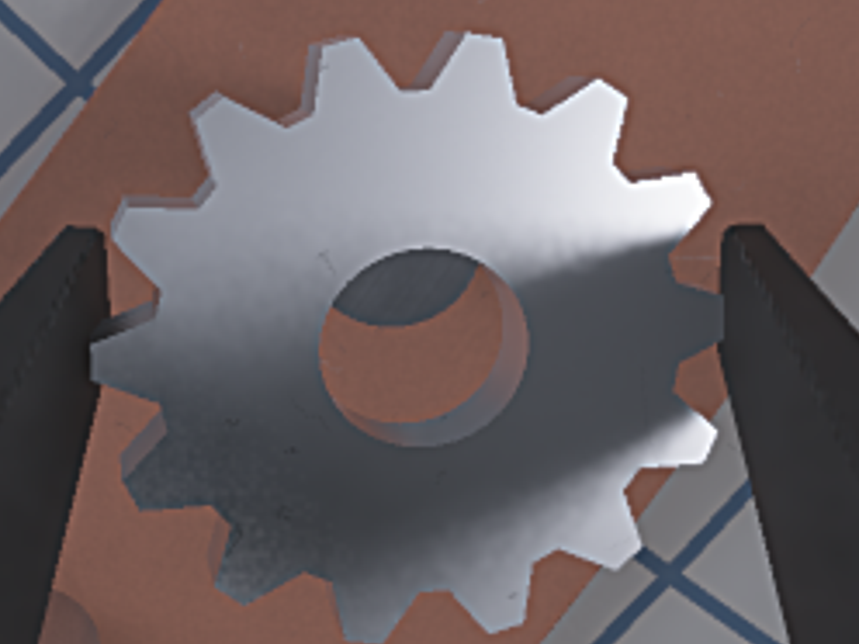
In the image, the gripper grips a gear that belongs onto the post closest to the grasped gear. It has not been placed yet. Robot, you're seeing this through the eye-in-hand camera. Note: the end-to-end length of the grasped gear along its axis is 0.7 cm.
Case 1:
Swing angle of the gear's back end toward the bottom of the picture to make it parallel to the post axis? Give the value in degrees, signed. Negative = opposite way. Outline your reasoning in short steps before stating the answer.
Leading end at (405, 329)
10 mm back along its center line: (433, 356)
If it were straight, that would be at (404, 356)
The difference has a component of 0.5 px toward the bottom of the picture
At about 14.41 px/mm, that's 0.5 / 14.41 = 0.0 mm
Its back end leans asin(0.0 / 10) = 0° that way
=> 0

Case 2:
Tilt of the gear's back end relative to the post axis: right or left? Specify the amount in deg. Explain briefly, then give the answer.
Leading end at (405, 329)
10 mm back along its center line: (433, 356)
If it were straight, that would be at (404, 356)
The difference has a component of 29.0 px right
At about 15.46 px/mm, that's 29.0 / 15.46 = 1.9 mm
Its back end leans asin(1.9 / 10) = 11° that way, so its leading end points left
=> Right, 11°

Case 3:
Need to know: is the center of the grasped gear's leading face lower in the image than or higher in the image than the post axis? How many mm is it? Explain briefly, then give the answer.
Leading end at (405, 329), post at (390, 241)
Gap along the axis ≈ 6.4 mm
Pushed straight on, it lands at (405, 314)
Its miss has a component of 73.2 px toward the bottom of the picture
Scale that way ≈ 12.83 px/mm
Offset = 73.2 / 12.83 = 5.7 mm
=> Lower, 5.7 mm

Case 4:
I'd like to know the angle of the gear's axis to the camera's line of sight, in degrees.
15°

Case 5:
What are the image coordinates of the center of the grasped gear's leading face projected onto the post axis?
(389, 253)
